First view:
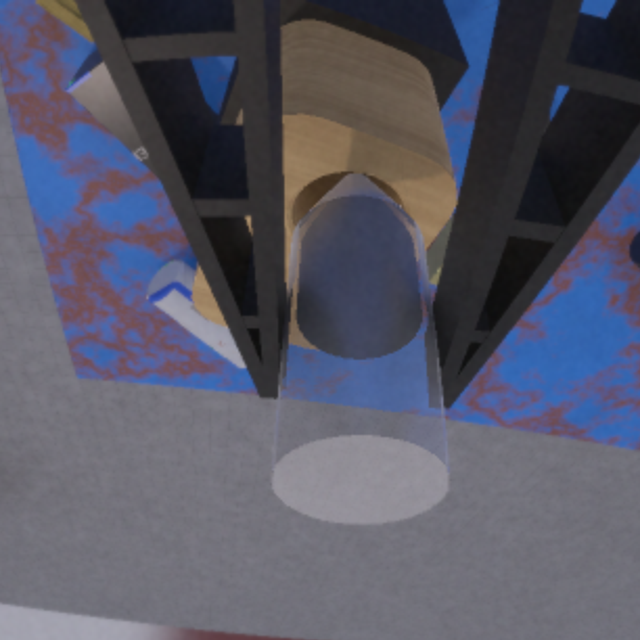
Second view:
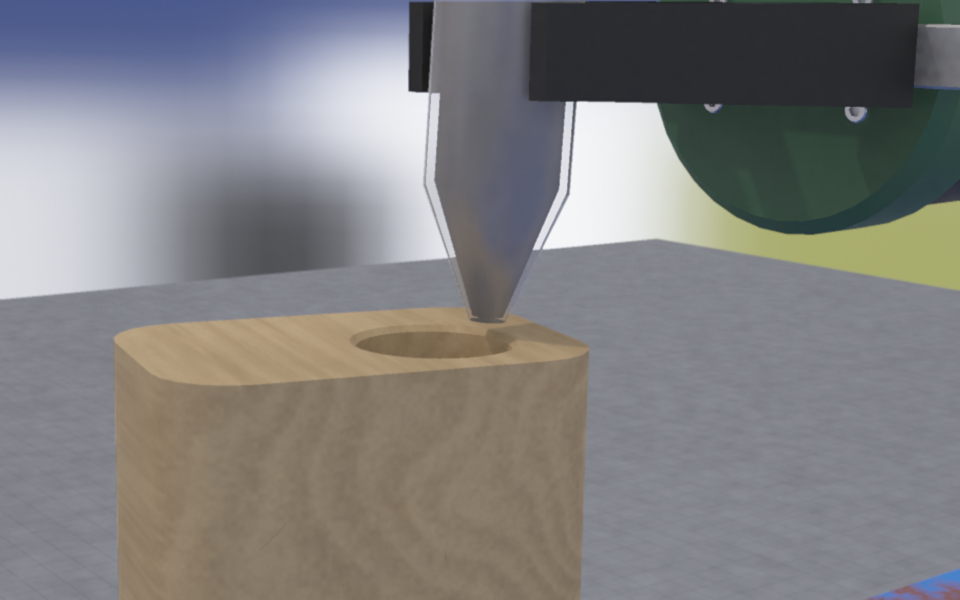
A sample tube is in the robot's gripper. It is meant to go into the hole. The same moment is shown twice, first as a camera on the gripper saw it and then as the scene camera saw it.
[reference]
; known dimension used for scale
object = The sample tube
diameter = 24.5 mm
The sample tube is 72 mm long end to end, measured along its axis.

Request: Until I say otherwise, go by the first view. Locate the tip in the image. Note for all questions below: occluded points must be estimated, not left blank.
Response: [355, 185]
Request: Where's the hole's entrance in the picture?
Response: [348, 219]
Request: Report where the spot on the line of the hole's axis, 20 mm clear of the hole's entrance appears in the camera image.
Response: [348, 281]
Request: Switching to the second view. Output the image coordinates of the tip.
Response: [487, 320]
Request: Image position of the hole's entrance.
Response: [434, 340]
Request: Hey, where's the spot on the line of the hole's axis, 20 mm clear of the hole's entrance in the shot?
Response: [436, 218]
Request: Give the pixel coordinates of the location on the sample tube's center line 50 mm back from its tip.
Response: [508, 18]
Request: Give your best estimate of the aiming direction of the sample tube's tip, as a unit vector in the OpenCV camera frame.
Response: [-0.07, 0.99, 0.14]
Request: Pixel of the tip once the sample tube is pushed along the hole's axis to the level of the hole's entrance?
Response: [487, 332]
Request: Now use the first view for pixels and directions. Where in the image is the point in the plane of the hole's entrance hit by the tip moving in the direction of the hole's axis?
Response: [355, 179]
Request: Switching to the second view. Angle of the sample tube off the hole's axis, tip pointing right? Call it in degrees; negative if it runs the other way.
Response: -3
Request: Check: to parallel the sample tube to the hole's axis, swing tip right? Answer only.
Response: Yes
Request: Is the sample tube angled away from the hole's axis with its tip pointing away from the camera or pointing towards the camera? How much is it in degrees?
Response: Towards, 2°
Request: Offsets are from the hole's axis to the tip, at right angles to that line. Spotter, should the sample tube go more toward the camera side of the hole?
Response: Yes
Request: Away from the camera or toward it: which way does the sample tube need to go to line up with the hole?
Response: toward
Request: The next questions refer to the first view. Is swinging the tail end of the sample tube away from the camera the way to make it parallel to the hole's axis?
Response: Yes
